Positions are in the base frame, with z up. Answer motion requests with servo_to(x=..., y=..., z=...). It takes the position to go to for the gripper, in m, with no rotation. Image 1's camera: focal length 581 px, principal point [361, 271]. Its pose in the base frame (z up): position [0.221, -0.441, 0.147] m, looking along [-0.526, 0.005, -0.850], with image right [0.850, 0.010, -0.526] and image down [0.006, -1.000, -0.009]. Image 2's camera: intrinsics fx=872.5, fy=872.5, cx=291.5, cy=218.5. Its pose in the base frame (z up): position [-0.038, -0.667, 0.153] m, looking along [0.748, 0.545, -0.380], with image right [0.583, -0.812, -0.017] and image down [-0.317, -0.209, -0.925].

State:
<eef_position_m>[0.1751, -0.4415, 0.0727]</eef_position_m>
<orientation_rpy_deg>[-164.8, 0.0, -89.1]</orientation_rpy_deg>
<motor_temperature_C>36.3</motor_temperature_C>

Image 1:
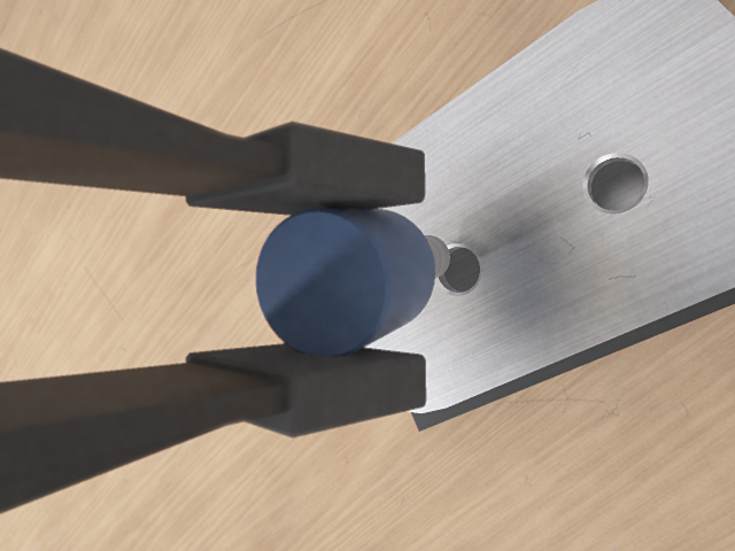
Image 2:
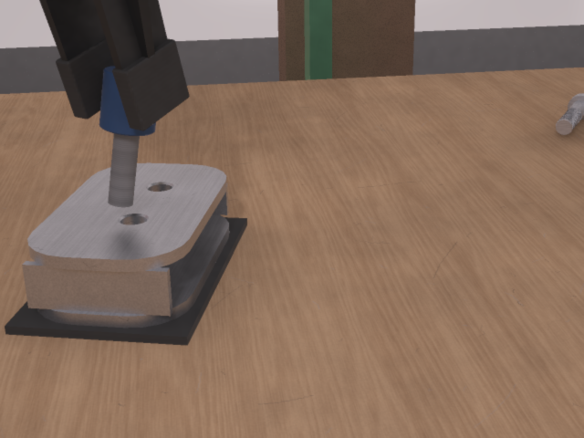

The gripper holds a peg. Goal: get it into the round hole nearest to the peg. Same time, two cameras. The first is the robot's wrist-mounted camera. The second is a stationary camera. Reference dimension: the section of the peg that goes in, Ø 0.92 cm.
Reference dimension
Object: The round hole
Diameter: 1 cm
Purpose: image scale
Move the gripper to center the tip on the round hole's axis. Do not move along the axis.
servo_to(x=0.1785, y=-0.4440, z=0.0727)
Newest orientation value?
[-164.8, 0.0, -89.1]
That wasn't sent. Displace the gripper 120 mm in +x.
servo_to(x=0.2951, y=-0.4415, z=0.0727)
